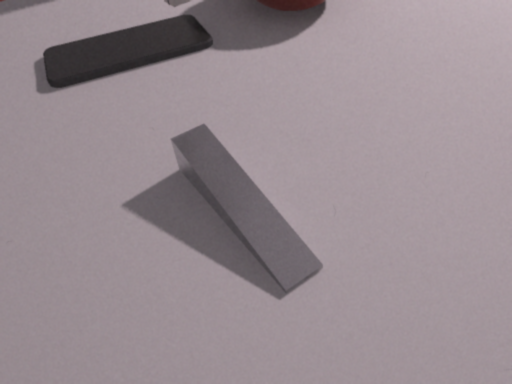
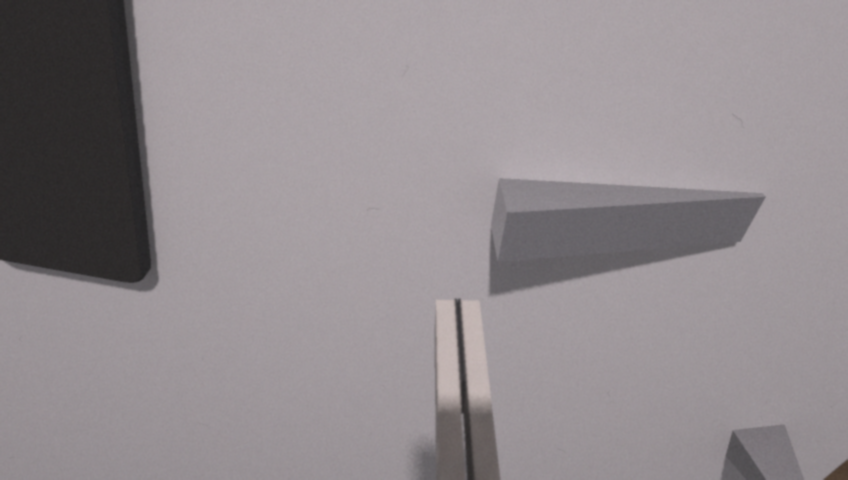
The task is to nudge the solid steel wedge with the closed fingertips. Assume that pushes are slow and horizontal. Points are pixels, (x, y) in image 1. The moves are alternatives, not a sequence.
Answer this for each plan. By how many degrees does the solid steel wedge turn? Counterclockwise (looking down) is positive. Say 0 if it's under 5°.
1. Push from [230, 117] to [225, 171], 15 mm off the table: 9
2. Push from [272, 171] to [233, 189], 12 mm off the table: -12
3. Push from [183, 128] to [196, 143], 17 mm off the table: 0
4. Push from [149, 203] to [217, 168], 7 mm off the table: -21
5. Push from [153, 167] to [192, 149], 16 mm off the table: -15
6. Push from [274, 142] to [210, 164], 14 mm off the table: 17
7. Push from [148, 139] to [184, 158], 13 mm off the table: 0
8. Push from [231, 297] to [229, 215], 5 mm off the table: 11
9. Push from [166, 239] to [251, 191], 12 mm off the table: 32
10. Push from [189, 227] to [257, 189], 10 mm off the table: 37
